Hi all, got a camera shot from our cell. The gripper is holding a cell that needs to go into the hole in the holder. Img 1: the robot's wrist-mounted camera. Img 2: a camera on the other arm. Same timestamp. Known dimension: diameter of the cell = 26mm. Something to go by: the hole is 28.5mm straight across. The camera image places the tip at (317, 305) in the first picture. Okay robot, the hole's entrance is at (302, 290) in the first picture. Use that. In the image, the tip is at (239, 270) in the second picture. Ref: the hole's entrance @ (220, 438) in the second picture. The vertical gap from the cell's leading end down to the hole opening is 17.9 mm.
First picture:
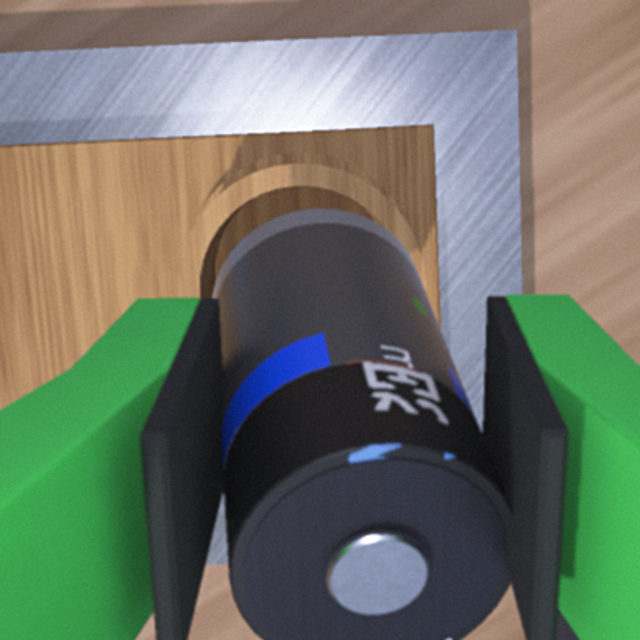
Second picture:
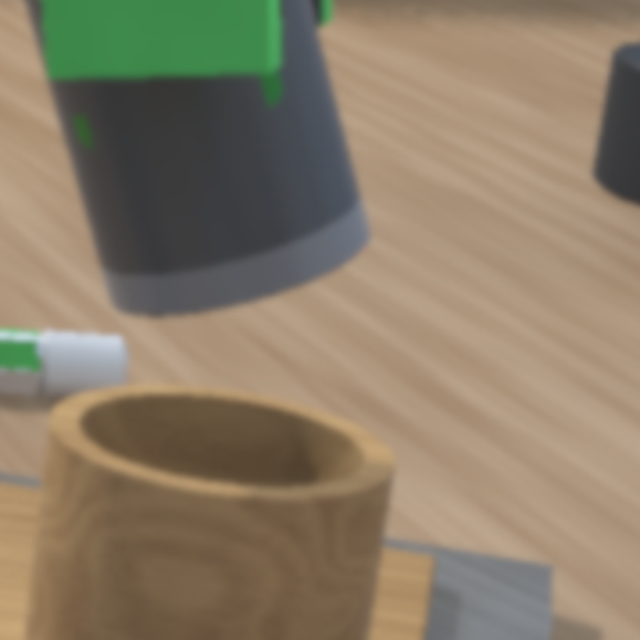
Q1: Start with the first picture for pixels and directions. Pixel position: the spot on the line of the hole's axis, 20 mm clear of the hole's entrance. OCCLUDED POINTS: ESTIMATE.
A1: (302, 306)

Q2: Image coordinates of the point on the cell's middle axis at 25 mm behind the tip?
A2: (342, 414)

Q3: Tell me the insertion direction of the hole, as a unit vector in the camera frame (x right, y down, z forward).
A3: [-0.05, -0.20, 0.98]

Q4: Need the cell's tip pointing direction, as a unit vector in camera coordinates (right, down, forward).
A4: [-0.13, -0.54, 0.83]

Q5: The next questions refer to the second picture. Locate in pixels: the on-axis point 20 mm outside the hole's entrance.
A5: (246, 245)

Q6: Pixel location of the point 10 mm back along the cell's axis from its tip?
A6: (213, 174)

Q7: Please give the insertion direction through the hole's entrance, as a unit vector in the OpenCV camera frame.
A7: [-0.08, 0.96, 0.28]

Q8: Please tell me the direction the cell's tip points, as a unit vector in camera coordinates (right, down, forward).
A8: [0.30, 0.93, 0.23]

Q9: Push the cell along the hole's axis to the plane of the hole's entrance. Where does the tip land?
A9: (216, 443)

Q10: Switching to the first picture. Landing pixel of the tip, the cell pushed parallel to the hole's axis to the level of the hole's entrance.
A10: (315, 290)

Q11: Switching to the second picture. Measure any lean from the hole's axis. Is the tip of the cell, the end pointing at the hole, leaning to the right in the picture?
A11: Yes

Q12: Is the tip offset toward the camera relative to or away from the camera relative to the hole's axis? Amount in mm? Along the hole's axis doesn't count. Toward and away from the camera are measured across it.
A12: 1.8 mm toward

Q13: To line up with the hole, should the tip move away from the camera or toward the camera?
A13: Away

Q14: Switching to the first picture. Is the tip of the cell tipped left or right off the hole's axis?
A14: Left

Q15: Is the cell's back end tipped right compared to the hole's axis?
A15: Yes
